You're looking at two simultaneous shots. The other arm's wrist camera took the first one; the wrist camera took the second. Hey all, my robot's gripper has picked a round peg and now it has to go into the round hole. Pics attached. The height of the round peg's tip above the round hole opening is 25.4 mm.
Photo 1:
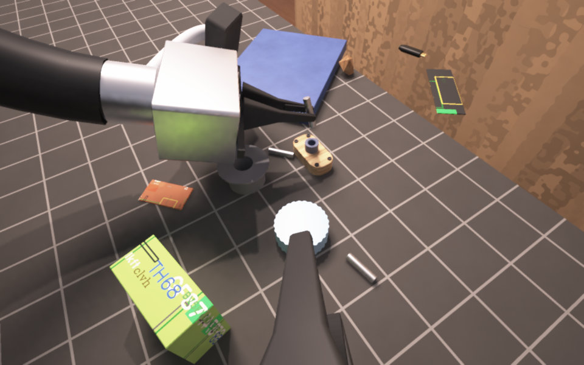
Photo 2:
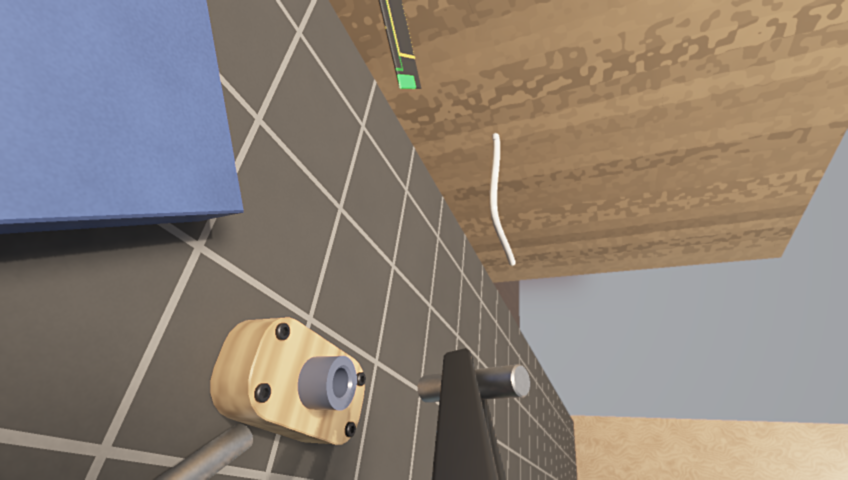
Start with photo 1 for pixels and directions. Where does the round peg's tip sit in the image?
(313, 126)
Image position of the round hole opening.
(311, 142)
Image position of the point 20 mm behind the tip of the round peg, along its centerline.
(308, 108)
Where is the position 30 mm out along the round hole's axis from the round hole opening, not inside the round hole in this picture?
(312, 121)
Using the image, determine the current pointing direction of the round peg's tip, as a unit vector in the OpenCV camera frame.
[0.25, 0.80, 0.55]
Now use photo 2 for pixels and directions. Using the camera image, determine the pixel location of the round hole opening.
(342, 382)
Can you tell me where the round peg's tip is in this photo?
(425, 388)
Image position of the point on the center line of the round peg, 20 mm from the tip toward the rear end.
(484, 383)
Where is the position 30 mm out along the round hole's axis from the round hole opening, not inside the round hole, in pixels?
(438, 383)
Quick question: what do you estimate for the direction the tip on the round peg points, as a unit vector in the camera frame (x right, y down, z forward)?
[-0.71, 0.28, 0.64]
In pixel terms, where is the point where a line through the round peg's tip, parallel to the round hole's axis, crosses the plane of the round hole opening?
(347, 387)
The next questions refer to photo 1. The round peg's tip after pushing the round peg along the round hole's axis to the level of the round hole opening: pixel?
(312, 144)
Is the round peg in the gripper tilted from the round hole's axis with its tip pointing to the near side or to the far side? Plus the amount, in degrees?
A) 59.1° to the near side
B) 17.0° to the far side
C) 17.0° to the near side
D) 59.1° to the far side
C
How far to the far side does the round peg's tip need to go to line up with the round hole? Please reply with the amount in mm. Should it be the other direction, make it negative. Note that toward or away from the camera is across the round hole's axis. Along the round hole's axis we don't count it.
2.8
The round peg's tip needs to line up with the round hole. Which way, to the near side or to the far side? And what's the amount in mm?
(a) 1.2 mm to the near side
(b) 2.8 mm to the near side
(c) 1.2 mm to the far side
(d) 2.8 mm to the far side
d
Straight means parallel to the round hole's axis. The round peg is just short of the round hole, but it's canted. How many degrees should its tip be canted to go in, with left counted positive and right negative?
+13.5°
